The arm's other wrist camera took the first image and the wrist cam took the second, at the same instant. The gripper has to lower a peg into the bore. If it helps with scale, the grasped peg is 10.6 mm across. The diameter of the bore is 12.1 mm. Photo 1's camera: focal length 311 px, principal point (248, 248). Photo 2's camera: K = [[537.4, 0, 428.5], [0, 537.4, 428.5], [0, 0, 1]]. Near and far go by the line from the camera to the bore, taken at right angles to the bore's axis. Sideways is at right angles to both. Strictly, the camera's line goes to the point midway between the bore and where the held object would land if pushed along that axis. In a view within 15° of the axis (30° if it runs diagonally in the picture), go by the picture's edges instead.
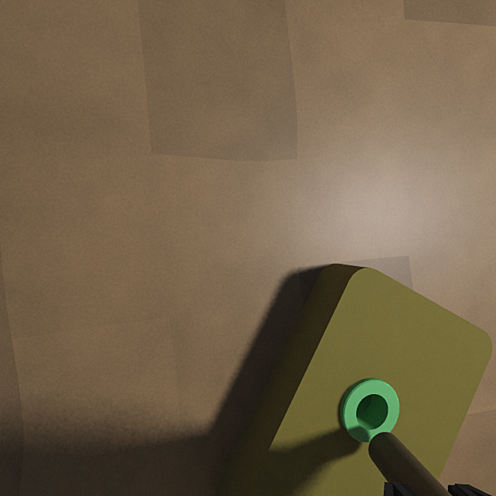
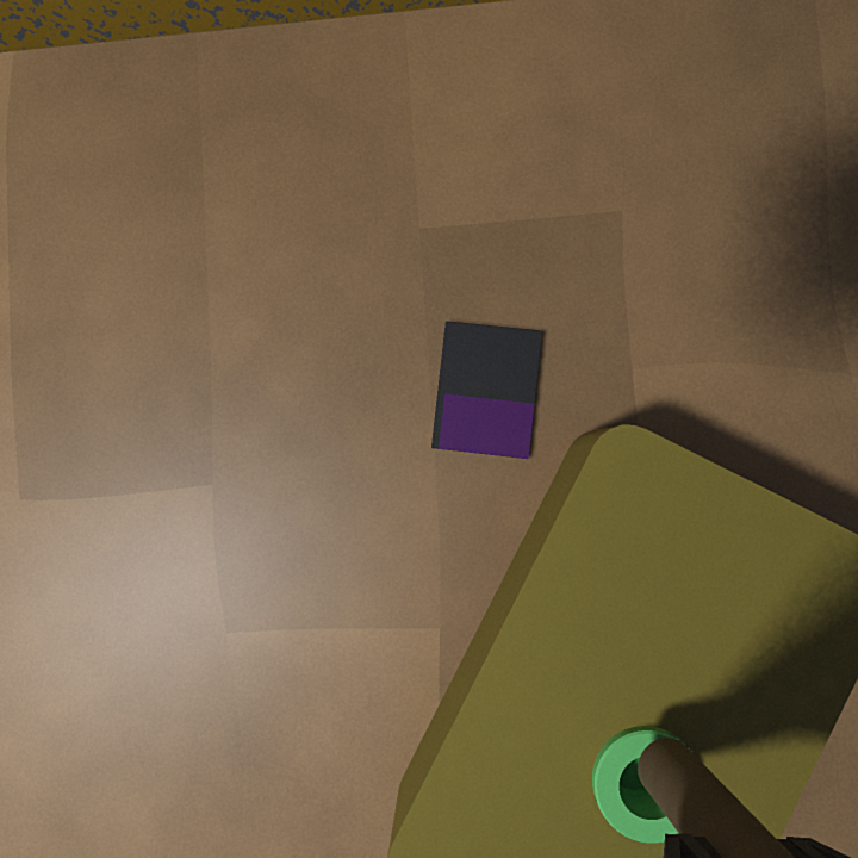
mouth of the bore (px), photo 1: (372, 411)
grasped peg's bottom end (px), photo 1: (384, 448)
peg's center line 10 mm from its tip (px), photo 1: (402, 471)
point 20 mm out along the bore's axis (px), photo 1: (415, 450)
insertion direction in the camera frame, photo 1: [-0.21, -0.02, 0.98]
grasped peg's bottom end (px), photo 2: (665, 767)
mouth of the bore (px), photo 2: (650, 787)
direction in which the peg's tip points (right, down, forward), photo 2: [-0.08, 0.02, 1.00]
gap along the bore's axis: 7.1 mm
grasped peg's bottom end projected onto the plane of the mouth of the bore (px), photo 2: (651, 746)
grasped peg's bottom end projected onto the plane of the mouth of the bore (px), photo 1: (371, 435)
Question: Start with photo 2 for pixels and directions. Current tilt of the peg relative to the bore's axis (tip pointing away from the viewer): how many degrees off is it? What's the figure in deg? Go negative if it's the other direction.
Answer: -5
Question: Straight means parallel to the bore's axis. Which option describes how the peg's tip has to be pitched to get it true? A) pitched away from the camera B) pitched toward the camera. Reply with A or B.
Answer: A
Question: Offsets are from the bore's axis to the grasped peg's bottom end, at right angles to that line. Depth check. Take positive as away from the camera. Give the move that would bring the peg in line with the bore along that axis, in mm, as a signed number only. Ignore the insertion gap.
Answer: +6.5
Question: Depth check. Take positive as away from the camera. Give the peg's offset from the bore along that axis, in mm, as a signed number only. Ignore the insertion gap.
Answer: -6.5
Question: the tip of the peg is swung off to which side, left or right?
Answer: left
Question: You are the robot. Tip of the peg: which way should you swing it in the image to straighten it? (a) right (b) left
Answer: a
